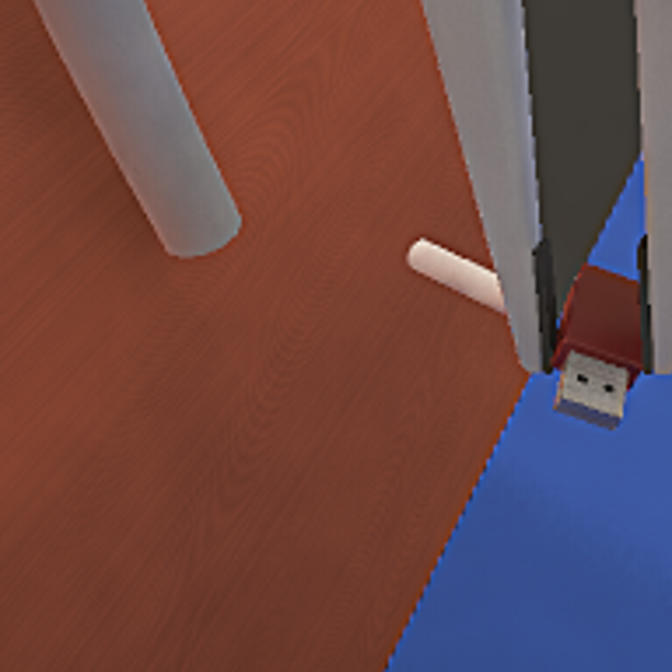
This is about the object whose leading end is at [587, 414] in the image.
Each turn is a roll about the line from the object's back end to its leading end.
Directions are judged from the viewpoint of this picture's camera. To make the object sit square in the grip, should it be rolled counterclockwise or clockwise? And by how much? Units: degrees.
27° counterclockwise
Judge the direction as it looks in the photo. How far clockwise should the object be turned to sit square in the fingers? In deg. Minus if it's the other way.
-27
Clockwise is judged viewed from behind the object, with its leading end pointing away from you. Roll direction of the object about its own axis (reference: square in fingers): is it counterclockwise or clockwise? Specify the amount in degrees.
27° counterclockwise
